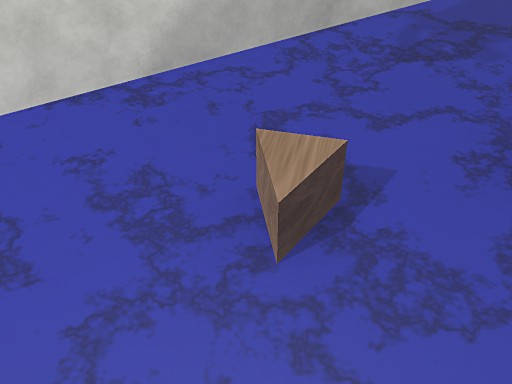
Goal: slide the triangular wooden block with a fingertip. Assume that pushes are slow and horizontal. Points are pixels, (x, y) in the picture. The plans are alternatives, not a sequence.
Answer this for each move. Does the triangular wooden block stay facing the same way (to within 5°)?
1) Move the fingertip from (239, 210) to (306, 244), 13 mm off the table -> No
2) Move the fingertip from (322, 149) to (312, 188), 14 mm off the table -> No
